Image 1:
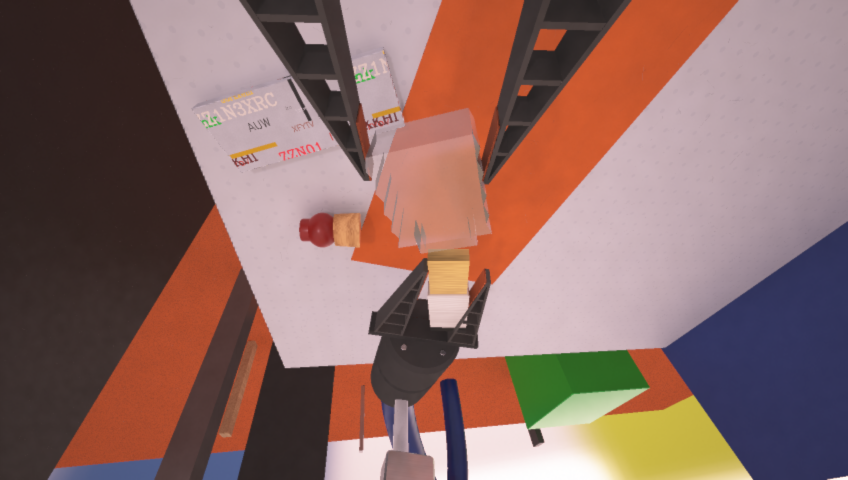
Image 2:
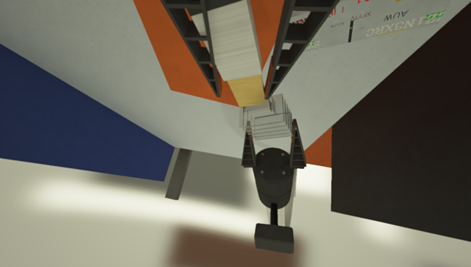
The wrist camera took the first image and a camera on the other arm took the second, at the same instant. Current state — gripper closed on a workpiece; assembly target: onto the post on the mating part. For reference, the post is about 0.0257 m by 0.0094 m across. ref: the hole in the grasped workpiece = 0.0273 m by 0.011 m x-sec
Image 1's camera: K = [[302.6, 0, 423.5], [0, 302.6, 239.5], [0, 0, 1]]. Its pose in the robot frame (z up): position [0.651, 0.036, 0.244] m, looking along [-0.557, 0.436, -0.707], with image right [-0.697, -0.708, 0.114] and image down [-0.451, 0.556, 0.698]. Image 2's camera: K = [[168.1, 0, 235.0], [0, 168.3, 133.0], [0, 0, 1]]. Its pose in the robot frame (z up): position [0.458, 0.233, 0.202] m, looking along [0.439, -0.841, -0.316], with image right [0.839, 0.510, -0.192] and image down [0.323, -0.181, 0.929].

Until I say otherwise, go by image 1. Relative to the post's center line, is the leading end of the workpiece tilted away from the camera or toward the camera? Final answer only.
Toward
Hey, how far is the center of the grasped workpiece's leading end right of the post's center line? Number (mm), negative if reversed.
-0.1
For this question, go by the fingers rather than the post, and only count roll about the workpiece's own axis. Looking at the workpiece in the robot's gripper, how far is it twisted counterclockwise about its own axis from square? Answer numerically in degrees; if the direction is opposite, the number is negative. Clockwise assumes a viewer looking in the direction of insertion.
-1
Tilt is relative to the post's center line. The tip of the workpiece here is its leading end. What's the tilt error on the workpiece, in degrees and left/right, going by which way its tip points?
11° right
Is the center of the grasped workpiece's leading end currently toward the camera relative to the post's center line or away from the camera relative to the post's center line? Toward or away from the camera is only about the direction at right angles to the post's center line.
Away
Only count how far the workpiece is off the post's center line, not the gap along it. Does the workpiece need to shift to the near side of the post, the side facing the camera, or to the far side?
near
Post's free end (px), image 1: (448, 255)
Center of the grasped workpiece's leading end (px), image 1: (448, 239)
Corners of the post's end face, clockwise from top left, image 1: (427, 249), (468, 249), (469, 261), (427, 261)
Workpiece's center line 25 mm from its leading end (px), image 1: (439, 206)
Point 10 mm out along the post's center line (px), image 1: (448, 244)
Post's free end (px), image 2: (252, 101)
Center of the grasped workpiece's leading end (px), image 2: (255, 105)
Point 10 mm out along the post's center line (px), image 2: (254, 107)
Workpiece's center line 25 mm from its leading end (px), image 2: (263, 115)
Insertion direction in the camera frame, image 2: [-0.29, -0.42, -0.86]
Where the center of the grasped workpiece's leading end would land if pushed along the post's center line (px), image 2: (253, 98)
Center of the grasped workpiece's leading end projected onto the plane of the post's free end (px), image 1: (448, 251)
